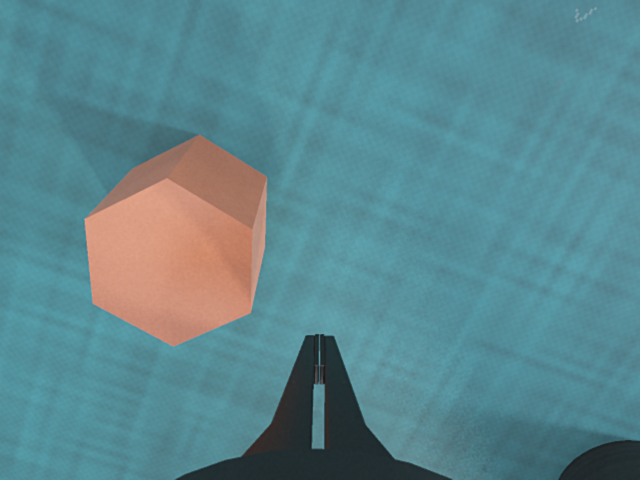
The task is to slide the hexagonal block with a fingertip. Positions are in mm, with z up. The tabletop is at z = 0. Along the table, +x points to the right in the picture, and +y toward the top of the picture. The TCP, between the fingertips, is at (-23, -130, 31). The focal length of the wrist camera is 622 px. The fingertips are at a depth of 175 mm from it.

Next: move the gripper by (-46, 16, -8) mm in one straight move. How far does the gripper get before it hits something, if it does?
About 24 mm

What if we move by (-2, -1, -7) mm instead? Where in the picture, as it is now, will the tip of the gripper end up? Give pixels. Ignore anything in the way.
(313, 331)

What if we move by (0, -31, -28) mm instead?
(320, 373)
